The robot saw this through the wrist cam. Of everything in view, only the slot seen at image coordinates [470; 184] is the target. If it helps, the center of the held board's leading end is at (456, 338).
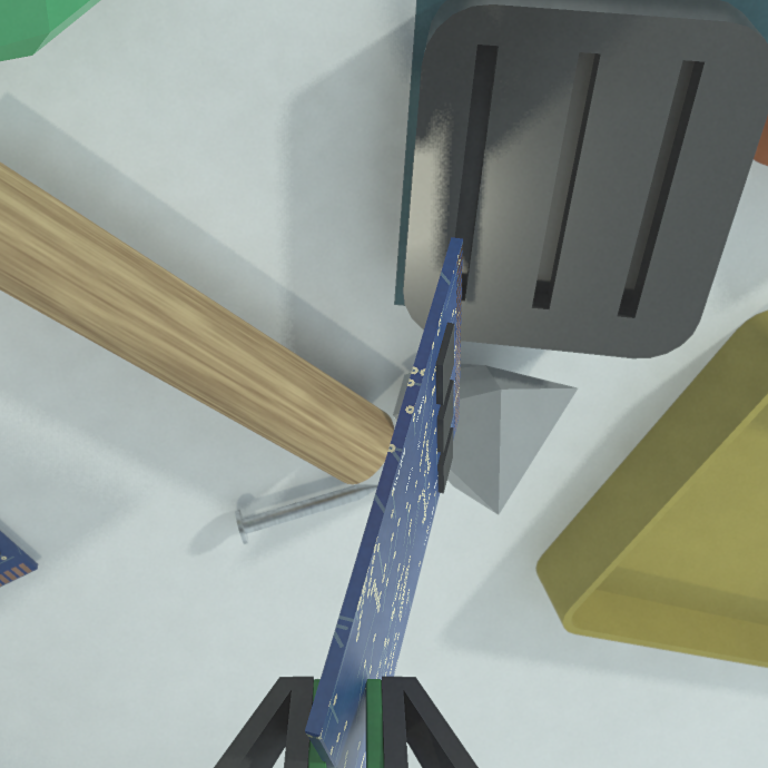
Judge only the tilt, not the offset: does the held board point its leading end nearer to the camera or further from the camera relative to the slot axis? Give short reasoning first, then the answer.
If it were straight, the held board would be seen about 35° from end-on
It's seen about 55° from end-on
Its rear end leans 55 - 35 = 20° further from the camera, so its leading end points nearer to the camera
Answer: nearer
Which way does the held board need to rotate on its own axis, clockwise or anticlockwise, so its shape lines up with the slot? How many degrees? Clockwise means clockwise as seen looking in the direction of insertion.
clockwise, 3 degrees
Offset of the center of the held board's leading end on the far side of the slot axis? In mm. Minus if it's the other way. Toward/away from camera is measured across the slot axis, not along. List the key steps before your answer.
Leading end at (456, 338), slot at (470, 184)
Gap along the axis ≈ 29.6 mm
Pushed straight in, it lands at (461, 248)
Its miss has a component of 63.8 px further from the camera
Scale that way ≈ 4.94 px/mm
Offset = 63.8 / 4.94 = 12.9 mm
Answer: +12.9
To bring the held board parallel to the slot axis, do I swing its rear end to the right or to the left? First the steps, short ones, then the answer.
Leading end at (456, 338)
50 mm back along its center line: (373, 644)
If it were straight, that would be at (440, 590)
The difference has a component of 67.3 px to the left
At about 8.28 px/mm, that's 67.3 / 8.28 = 8.1 mm
Its rear end leans asin(8.1 / 50) = 9° that way, so its leading end points to the right
Answer: right
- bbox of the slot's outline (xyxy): [447, 44, 498, 301]
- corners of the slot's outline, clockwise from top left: (477, 44), (498, 46), (465, 301), (447, 299)
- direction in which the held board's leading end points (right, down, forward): [0.27, -0.80, 0.54]
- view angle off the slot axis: 25 degrees
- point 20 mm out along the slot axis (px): (467, 238)
